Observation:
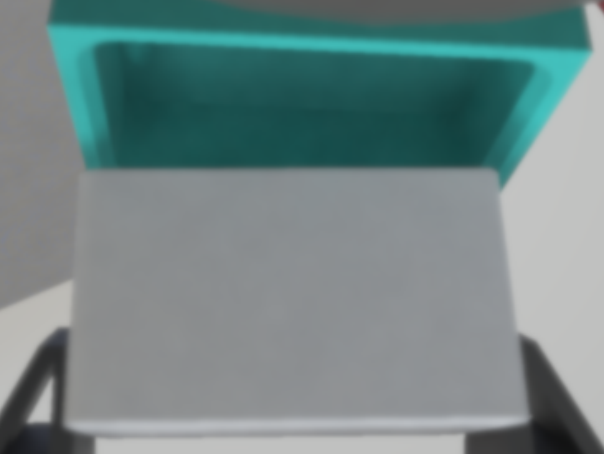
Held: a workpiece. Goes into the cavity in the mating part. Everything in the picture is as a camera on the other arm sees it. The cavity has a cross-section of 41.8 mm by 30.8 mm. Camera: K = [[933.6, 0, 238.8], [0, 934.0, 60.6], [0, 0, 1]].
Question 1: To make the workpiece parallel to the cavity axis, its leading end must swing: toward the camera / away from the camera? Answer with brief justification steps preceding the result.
If it were straight, the workpiece would be seen about 67° from end-on
It's seen about 75° from end-on
Its rear end leans 75 - 67 = 8° away from the camera, so its leading end points toward the camera
Answer: away
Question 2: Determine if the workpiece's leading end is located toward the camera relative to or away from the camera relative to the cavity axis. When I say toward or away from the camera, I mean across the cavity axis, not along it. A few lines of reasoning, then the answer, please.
Leading end at (280, 208), cavity at (302, 134)
Gap along the axis ≈ 6.5 mm
Pushed straight in, it lands at (282, 152)
Its miss has a component of 18.5 px away from the camera
Scale that way ≈ 4.19 px/mm
Offset = 18.5 / 4.19 = 4.4 mm
Answer: away
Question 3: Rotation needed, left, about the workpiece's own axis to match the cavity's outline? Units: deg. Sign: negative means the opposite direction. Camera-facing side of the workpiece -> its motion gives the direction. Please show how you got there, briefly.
Across its leading end, its midline runs from (94, 209) to (465, 208)
Matched to the cavity, that would run from (94, 209) to (465, 208)
So it's rolled about 0°
Answer: 0
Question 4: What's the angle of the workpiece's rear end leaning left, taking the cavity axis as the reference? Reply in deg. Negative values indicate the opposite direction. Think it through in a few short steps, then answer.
Leading end at (280, 208)
20 mm back along its center line: (286, 411)
If it were straight, that would be at (277, 407)
The difference has a component of 9.5 px right
At about 10.5 px/mm, that's 9.5 / 10.5 = 0.9 mm
Its rear end leans asin(0.9 / 20) = 3° that way, so its leading end points left
Answer: -3
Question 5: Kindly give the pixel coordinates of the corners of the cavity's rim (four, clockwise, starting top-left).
(86, 46), (546, 68), (467, 201), (116, 185)
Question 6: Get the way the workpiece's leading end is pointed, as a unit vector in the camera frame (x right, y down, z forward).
[-0.01, -0.91, 0.41]
